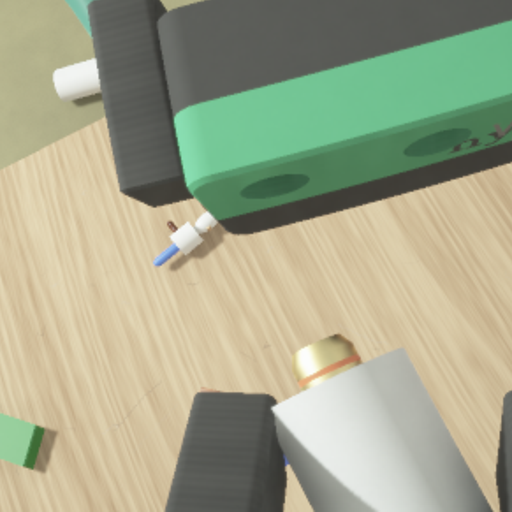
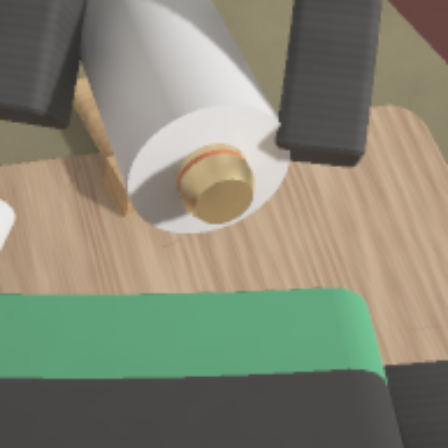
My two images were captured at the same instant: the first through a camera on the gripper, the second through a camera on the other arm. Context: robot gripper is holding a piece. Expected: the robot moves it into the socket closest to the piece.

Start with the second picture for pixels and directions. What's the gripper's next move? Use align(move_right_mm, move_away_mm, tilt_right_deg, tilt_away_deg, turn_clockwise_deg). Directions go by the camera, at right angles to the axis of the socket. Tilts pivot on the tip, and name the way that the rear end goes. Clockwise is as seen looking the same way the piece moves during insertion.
align(0.1, 0.2, 11, 2, 0)
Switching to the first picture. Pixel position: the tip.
(316, 345)
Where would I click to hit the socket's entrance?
(274, 186)
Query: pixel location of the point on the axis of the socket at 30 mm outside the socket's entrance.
(330, 404)
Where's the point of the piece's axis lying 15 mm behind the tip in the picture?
(369, 448)
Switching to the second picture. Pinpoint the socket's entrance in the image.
(248, 353)
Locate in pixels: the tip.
(224, 202)
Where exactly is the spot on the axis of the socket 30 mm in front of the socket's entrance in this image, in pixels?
(218, 157)
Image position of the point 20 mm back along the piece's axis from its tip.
(176, 97)
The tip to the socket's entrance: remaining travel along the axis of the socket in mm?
22 mm
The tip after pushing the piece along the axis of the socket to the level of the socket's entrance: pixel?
(246, 353)
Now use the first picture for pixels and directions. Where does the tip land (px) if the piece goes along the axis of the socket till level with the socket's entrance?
(276, 186)
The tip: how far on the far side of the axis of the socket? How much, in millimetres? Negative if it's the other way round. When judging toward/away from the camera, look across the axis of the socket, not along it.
0
